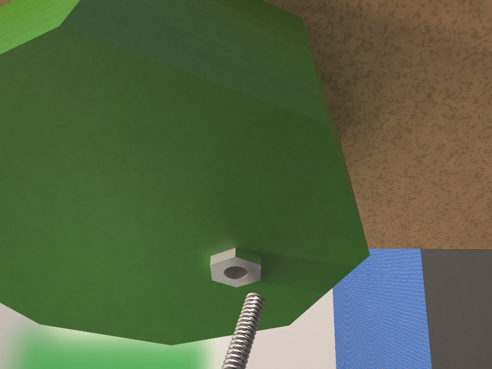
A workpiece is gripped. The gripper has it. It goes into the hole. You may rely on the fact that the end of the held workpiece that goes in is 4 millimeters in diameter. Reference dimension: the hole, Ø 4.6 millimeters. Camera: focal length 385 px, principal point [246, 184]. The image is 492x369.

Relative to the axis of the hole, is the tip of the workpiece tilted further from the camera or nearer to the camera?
Further

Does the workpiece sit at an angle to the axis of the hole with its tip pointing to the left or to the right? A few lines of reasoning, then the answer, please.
Tip at [255, 298]
10 mm back along its center line: [241, 342]
If it were straight, that would be at [256, 349]
The difference has a component of 14.8 px to the left
At about 5.55 px/mm, that's 14.8 / 5.55 = 2.7 mm
Its back end leans asin(2.7 / 10) = 16° that way, so its tip points to the right
Answer: Right

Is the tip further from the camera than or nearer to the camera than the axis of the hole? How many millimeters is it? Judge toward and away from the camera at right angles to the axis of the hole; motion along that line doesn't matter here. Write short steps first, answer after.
Tip at [255, 298], hole at [235, 272]
Gap along the axis ≈ 1.7 mm
Pushed straight in, it lands at [255, 290]
Its miss has a component of 17.8 px further from the camera
Scale that way ≈ 2.62 px/mm
Offset = 17.8 / 2.62 = 6.8 mm
Answer: Further, 6.8 mm
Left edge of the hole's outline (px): [223, 272]
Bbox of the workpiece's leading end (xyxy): [246, 291, 265, 305]
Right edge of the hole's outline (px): [247, 272]
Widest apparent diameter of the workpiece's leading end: 20 px
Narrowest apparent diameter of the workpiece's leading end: 12 px
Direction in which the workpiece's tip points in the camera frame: [0.27, -0.54, 0.80]
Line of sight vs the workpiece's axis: 52°
